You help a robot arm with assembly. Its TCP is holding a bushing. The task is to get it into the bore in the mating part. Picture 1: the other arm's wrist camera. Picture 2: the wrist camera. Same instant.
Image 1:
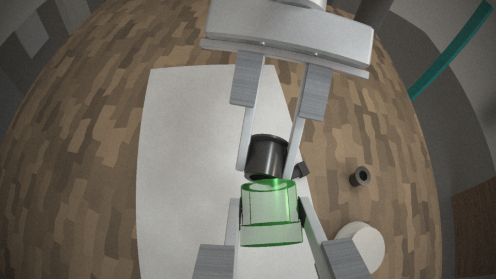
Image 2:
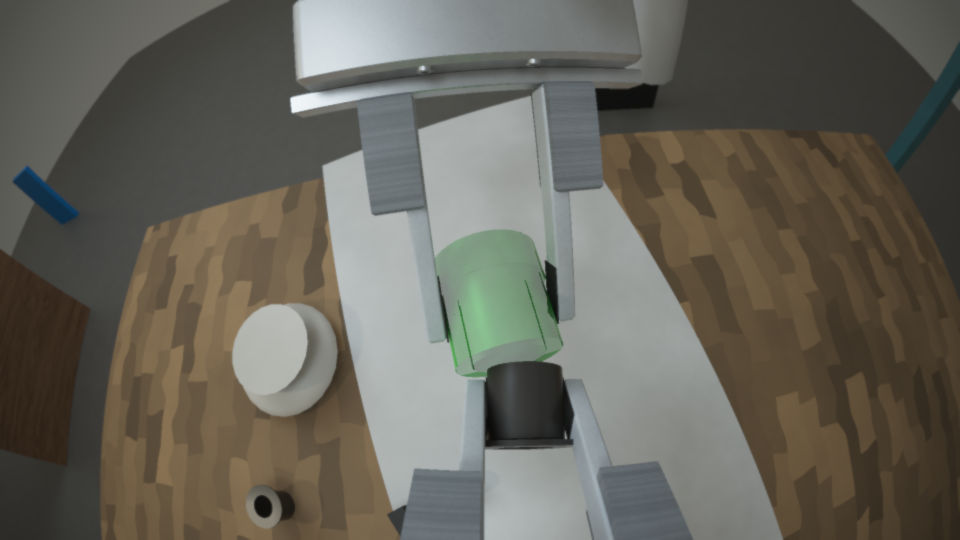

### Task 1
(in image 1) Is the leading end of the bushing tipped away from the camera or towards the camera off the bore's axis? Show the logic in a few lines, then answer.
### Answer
Leading end at [262, 179]
20 mm back along its center line: [266, 155]
If it were straight, that would be at [260, 154]
The difference has a component of 0.5 px away from the camera
At about 0.49 px/mm, that's 0.5 / 0.49 = 1.0 mm
Its rear end leans asin(1.0 / 20) = 3° that way, so its leading end points towards the camera
Final answer: Towards

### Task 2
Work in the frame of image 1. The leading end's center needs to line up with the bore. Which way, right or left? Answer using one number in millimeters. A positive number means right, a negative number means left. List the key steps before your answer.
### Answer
Leading end at [262, 179], bore at [268, 186]
Gap along the axis ≈ 5.4 mm
Pushed straight in, it lands at [262, 186]
Its miss has a component of 5.7 px left
Scale that way ≈ 1.37 px/mm
Offset = 5.7 / 1.37 = 4.2 mm
Final answer: +4.2

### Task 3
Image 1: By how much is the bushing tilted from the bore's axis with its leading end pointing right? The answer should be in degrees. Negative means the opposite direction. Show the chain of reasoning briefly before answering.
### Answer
Leading end at [262, 179]
20 mm back along its center line: [266, 155]
If it were straight, that would be at [260, 154]
The difference has a component of 5.9 px right
At about 1.29 px/mm, that's 5.9 / 1.29 = 4.6 mm
Its rear end leans asin(4.6 / 20) = 13° that way, so its leading end points left
Final answer: -13
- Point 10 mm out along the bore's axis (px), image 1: [267, 173]
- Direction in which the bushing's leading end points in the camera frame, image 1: [-0.20, 0.86, -0.47]
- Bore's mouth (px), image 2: [510, 359]
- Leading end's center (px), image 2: [524, 370]
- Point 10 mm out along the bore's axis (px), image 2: [516, 385]
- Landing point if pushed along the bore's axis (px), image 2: [521, 356]

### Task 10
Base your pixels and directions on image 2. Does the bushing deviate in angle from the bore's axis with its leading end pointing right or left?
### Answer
Right

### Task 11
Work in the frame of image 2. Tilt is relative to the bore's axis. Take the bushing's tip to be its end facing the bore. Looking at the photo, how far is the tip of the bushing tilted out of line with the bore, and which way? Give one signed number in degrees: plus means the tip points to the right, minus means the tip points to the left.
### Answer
14°
